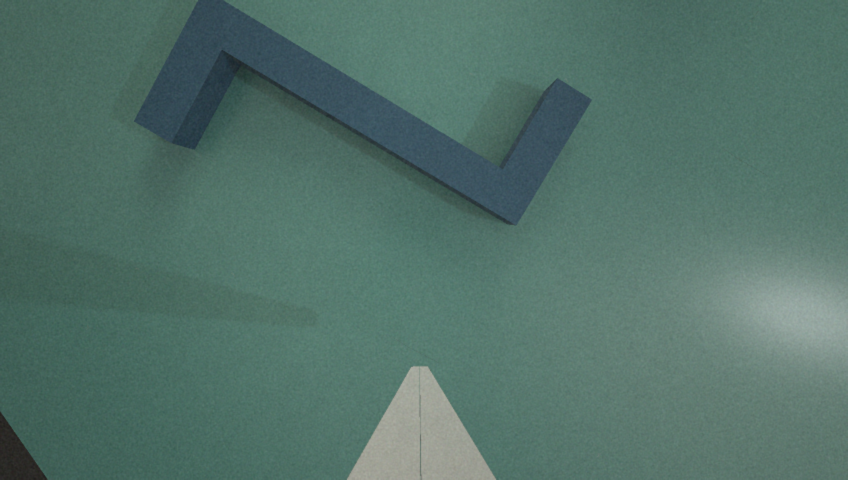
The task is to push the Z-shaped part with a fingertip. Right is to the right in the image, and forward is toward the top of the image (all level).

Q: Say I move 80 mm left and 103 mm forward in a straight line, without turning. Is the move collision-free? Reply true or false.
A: true
